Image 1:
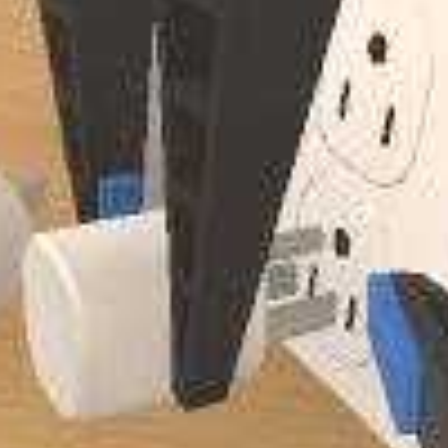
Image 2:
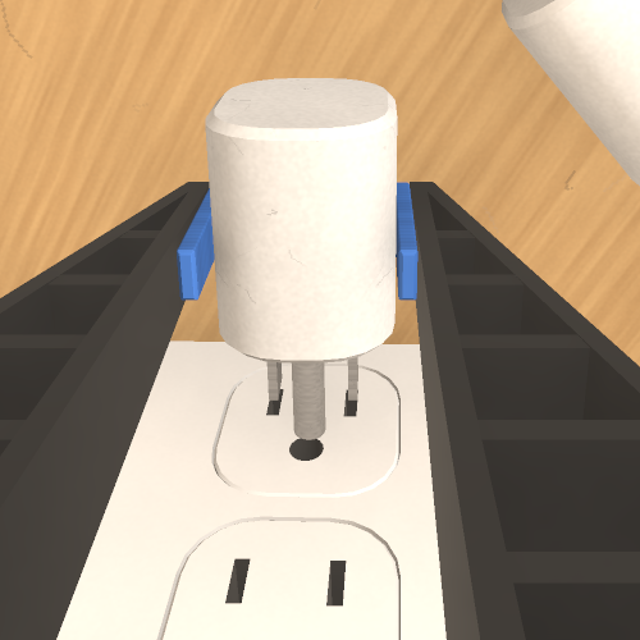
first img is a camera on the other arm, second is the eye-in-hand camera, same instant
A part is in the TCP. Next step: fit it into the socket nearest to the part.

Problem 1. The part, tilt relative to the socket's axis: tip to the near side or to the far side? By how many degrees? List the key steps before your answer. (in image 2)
If it were straight, the part would be seen about 51° from end-on
It's seen about 55° from end-on
Its rear end leans 55 - 51 = 4° to the far side, so its tip points to the near side
So: near side, 4°
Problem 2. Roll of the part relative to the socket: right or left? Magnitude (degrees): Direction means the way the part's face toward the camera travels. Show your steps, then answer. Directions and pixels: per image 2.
Across its tip, its midline runs from (267, 409) to (357, 409)
Matched to the socket, that would run from (267, 408) to (357, 410)
So it's rolled about 2° right
So: right, 2°
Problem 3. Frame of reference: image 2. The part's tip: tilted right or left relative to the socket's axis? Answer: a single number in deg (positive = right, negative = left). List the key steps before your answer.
Tip at (312, 409)
50 mm back along its center line: (303, 101)
If it were straight, that would be at (299, 110)
The difference has a component of 4.9 px right
At about 7.39 px/mm, that's 4.9 / 7.39 = 0.7 mm
Its rear end leans asin(0.7 / 50) = 1° that way, so its tip points left
So: -1
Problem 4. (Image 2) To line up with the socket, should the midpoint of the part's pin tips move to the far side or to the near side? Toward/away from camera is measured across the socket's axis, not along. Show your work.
Image 2: tip at (312, 409), socket at (310, 423)
Image 1: tip at (317, 267), socket at (336, 272)
Let g be the gap along the axis, d the offset away from image 2's camera, and s the offset to the right in image 2
s ≈ 0.5 mm
In image 2 it looks 2.1 mm out along the axis: 0.76 g + 0.65 d = 2.1
In image 1 it looks -1.4 mm across the axis (down is positive): 0.9 d - 0.43 s = -1.4
Solving: g = 3.9 mm, d = -1.3 mm
So: far side
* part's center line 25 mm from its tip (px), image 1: (191, 297)
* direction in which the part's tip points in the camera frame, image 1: [0.88, -0.20, 0.43]
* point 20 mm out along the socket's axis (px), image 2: (305, 318)
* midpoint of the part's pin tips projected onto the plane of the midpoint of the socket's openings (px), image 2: (313, 428)
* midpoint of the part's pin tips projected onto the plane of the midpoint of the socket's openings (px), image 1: (335, 264)
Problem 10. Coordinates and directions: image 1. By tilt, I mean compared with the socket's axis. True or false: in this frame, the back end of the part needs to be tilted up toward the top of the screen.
True
